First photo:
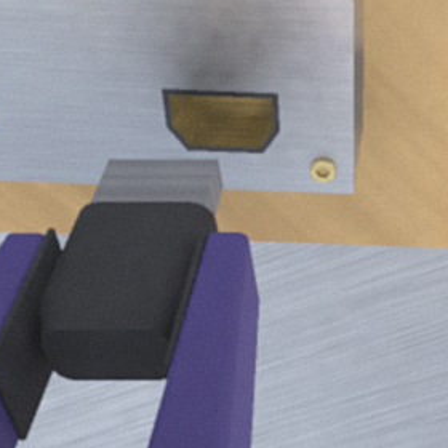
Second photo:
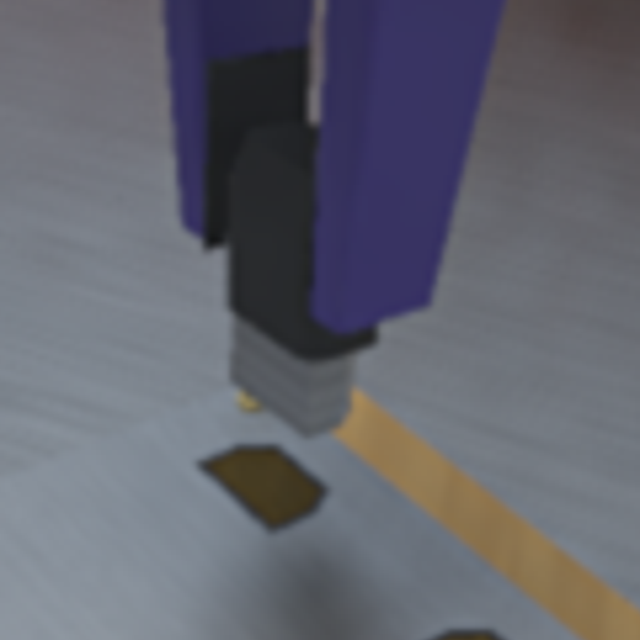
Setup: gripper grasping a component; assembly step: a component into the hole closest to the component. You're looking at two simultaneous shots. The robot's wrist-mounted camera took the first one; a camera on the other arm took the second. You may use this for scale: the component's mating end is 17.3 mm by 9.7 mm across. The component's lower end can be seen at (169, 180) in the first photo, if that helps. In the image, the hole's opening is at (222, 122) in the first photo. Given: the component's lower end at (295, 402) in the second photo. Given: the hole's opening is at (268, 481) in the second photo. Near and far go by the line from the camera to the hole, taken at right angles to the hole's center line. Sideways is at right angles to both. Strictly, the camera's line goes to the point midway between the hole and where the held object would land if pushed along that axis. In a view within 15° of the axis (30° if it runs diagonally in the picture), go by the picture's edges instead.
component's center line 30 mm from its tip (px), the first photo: (121, 321)
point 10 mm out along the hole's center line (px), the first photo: (210, 151)
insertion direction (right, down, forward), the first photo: [-0.01, -0.53, 0.85]
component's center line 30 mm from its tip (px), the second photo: (310, 194)
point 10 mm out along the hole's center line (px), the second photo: (264, 426)
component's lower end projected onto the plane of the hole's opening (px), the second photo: (299, 496)
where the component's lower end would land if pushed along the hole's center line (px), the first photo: (192, 129)
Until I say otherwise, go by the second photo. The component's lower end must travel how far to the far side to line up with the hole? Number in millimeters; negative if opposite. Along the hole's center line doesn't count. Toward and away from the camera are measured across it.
+3.7
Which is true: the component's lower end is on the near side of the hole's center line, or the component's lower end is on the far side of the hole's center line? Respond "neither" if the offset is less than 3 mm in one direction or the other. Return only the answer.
near side
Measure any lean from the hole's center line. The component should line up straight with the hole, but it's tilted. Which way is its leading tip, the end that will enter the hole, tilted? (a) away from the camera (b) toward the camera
b
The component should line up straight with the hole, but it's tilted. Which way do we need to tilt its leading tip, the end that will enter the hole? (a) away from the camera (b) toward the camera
a
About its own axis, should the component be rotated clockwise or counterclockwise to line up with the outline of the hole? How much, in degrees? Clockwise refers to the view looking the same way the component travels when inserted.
clockwise, 2°
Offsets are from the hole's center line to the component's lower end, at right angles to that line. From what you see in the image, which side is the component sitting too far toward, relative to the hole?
The right
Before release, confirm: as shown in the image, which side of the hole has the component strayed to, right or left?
Right
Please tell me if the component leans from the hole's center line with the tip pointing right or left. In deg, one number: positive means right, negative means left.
-5
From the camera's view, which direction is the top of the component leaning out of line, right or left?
Right
